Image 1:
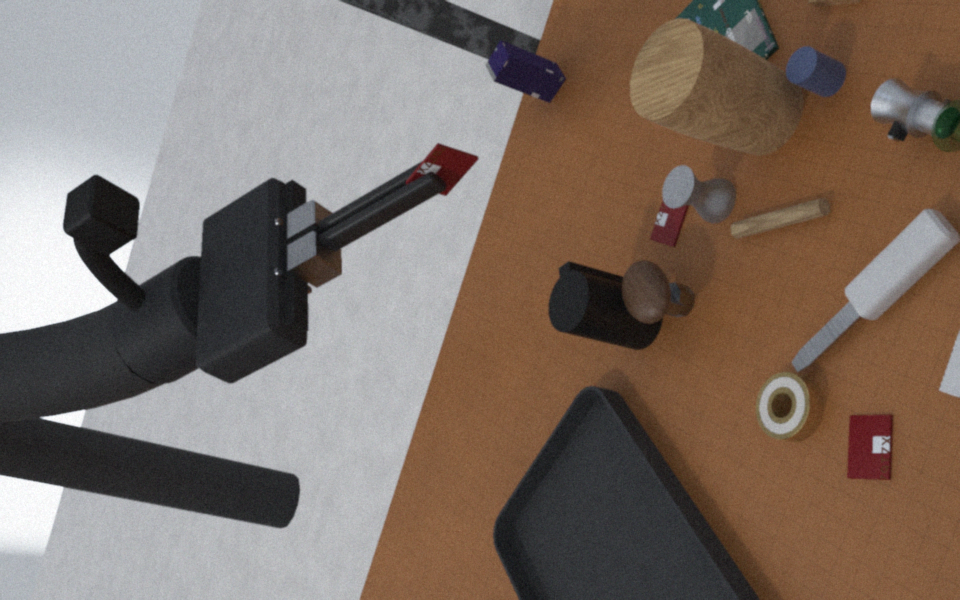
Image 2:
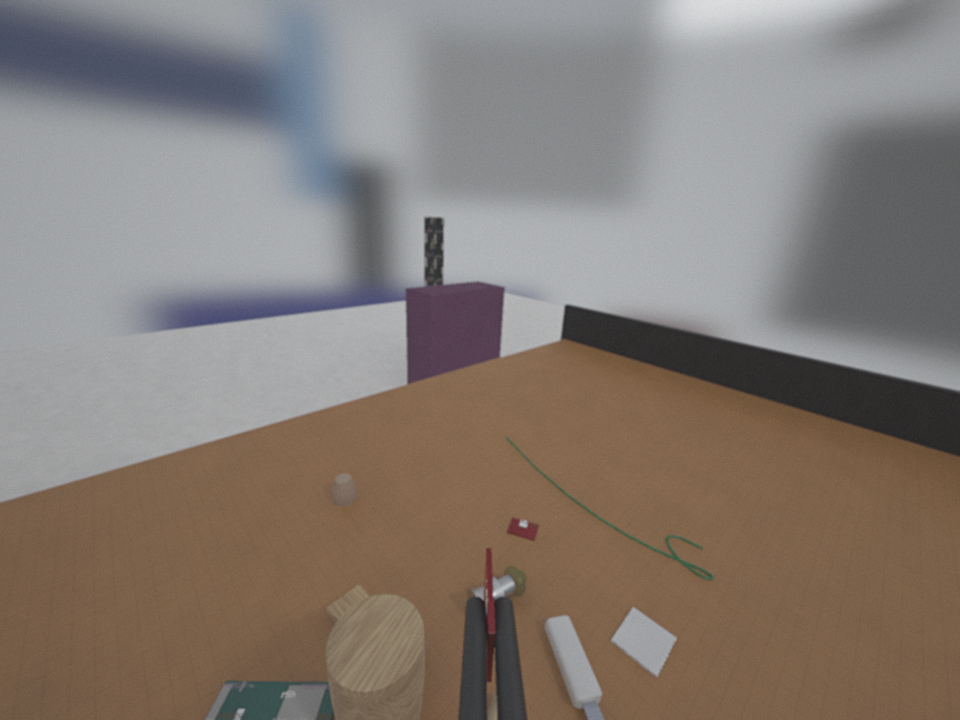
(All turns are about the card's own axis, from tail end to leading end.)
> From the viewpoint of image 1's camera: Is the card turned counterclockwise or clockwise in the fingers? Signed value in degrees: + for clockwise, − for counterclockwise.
-2.2
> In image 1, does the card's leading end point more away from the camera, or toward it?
toward
